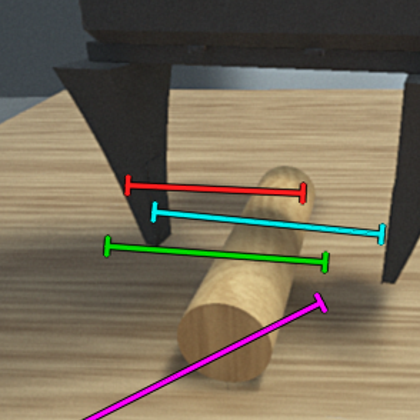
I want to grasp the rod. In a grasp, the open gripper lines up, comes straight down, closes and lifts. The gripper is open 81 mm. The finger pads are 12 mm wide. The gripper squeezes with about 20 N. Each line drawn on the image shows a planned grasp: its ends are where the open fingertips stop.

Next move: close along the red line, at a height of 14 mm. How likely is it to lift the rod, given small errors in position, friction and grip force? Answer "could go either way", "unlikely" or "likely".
unlikely
